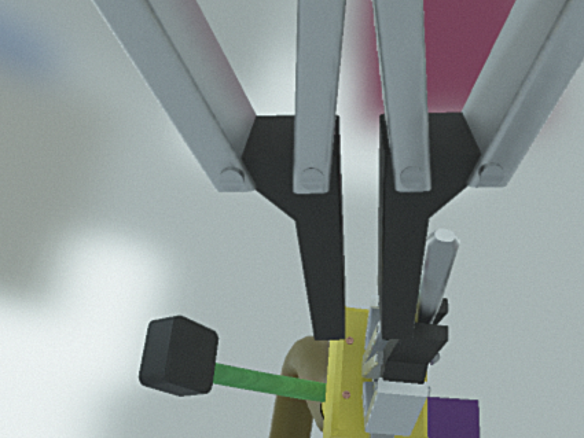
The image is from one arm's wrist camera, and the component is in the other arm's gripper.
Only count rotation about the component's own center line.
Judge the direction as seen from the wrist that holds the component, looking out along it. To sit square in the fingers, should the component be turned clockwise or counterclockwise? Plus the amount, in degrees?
clockwise, 11°

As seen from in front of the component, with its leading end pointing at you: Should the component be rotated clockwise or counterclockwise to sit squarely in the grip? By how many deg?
counterclockwise, 11°

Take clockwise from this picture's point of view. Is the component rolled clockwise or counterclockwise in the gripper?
clockwise

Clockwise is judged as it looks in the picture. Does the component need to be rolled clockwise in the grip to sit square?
no
